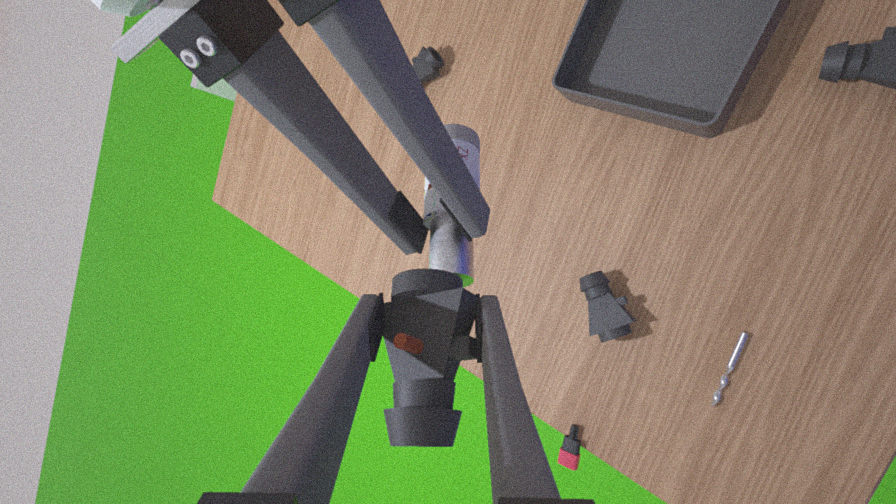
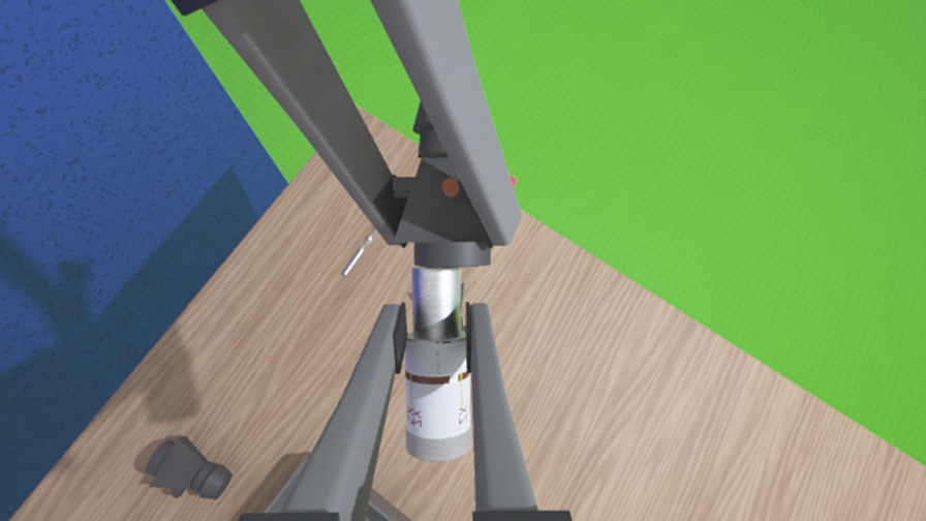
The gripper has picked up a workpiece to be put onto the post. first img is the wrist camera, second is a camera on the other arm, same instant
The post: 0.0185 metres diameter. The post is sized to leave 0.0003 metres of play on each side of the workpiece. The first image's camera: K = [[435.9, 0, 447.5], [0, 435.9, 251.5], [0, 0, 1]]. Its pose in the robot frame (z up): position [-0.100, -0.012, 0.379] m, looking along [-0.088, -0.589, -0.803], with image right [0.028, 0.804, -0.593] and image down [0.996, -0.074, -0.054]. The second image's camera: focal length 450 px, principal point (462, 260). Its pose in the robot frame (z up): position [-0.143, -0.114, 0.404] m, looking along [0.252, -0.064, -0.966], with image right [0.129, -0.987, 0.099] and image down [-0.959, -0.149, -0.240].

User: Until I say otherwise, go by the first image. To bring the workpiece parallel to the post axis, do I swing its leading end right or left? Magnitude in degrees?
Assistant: 0°

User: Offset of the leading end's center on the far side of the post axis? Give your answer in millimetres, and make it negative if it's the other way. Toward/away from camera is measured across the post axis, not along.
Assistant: -2.4

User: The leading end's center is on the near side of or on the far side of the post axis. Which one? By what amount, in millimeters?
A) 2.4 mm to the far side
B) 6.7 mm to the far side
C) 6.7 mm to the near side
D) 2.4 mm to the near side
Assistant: D

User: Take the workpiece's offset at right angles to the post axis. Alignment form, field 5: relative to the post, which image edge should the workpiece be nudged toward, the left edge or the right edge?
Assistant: Right edge

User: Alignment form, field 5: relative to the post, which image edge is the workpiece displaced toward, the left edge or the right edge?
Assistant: Left edge
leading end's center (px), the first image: (427, 281)
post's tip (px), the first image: (451, 280)
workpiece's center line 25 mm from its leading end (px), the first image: (425, 344)
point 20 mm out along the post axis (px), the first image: (450, 329)
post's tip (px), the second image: (436, 267)
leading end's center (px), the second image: (452, 264)
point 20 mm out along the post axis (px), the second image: (435, 214)
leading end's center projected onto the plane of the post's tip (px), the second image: (452, 268)
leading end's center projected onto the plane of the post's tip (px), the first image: (427, 278)

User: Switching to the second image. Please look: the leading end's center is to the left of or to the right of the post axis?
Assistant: right

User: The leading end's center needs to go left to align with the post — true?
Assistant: yes
